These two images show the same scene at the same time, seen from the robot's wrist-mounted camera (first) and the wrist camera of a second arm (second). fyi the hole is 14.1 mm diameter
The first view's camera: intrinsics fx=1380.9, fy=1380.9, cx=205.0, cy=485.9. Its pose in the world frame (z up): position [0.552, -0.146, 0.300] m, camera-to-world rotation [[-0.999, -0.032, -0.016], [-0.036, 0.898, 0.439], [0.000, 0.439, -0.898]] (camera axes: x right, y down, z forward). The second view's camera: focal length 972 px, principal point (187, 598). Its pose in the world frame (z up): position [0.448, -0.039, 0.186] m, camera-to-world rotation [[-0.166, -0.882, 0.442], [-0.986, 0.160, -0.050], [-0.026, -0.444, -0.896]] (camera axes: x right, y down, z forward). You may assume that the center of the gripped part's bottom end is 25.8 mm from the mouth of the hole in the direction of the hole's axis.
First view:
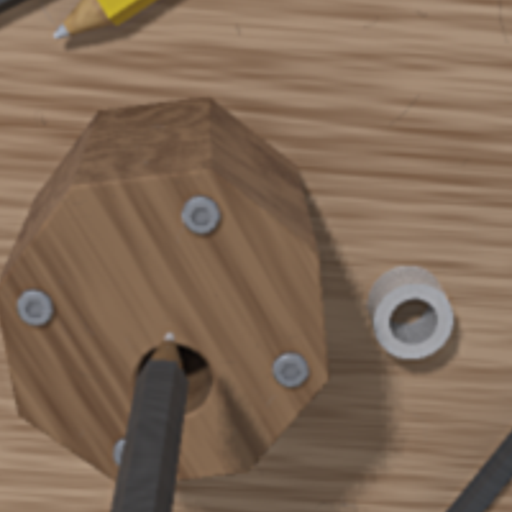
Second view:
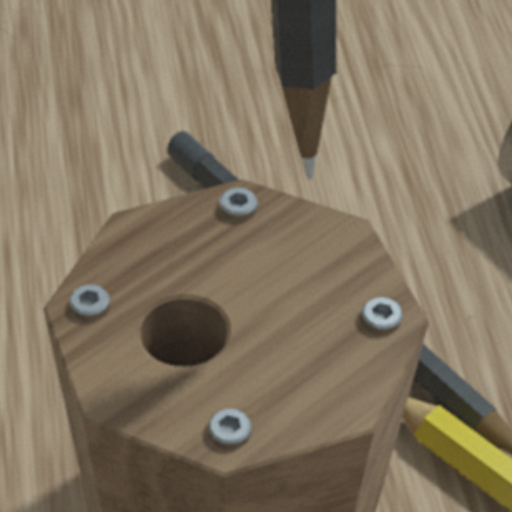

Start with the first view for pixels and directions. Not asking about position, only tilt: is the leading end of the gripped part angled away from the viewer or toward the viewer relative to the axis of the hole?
toward
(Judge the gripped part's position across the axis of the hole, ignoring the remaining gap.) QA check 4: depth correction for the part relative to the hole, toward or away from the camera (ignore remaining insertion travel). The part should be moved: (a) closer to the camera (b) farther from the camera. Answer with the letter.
b
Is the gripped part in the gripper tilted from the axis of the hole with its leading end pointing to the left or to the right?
right
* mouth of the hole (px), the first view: (173, 381)
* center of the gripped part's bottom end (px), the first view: (170, 334)
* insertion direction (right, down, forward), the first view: [0.00, -0.44, 0.90]
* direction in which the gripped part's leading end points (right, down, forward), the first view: [0.05, -0.53, 0.84]
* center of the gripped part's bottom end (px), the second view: (309, 177)
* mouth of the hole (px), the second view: (183, 329)
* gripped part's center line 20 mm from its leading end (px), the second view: (304, 36)
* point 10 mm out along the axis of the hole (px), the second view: (181, 283)
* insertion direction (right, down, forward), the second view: [0.03, 0.44, 0.90]
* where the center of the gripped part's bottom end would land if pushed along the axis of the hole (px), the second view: (295, 310)
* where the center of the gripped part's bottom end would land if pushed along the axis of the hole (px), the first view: (173, 284)
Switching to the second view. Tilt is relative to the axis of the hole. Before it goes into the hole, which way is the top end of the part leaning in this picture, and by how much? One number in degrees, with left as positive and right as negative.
7°
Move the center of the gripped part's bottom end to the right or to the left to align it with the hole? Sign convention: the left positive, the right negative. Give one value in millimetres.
17.8
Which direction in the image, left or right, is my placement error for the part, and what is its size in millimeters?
Right, 17.8 mm
